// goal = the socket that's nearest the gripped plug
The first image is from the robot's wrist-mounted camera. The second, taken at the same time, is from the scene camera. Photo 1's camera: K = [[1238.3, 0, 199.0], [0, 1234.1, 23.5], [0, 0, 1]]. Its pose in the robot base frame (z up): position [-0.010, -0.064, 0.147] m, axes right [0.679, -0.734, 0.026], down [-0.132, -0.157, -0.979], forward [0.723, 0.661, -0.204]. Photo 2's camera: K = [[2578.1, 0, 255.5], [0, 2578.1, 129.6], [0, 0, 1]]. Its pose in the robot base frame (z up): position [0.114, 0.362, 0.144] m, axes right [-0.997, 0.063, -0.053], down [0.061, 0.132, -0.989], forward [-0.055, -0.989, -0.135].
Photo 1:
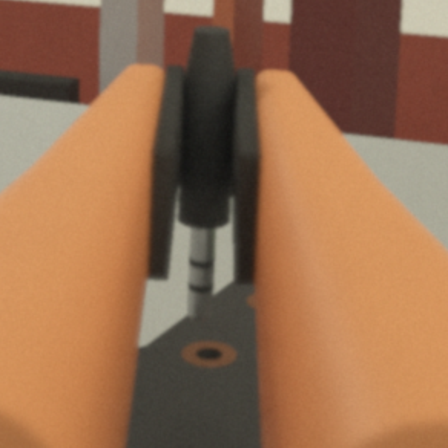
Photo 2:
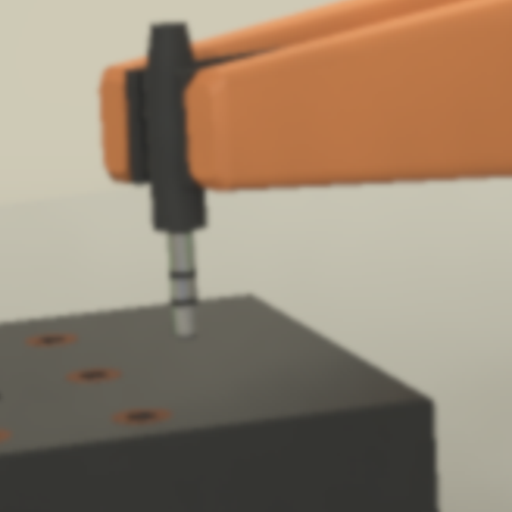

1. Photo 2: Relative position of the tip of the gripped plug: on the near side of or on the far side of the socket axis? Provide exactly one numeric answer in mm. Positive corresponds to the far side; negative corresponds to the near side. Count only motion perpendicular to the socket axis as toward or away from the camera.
3.7
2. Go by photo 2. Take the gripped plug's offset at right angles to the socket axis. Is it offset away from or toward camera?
Away
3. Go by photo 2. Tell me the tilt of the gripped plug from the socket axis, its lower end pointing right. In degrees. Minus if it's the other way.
-0.1
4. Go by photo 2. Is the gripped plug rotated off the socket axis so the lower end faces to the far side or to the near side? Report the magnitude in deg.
near side, 1.2 degrees
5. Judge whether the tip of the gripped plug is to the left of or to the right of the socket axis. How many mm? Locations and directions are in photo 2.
right, 6.2 mm
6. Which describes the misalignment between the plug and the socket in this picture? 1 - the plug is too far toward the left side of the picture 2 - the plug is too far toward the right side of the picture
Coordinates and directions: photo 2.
2
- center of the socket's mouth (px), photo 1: [209, 354]
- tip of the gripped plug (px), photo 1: [199, 316]
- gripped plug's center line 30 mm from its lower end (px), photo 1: [208, 104]
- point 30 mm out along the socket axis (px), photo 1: [215, 153]
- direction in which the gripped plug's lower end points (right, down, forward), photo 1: [-0.04, 0.97, 0.22]
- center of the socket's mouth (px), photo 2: [142, 416]
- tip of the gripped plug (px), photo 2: [186, 336]
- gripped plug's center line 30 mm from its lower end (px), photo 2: [173, 102]
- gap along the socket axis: 9.1 mm
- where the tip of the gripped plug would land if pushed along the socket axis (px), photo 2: [190, 406]
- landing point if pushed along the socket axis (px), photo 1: [197, 377]
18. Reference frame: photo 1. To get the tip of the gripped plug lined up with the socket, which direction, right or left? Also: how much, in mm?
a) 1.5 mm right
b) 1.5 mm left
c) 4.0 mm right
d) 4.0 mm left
a
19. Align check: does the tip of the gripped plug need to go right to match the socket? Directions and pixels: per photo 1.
yes
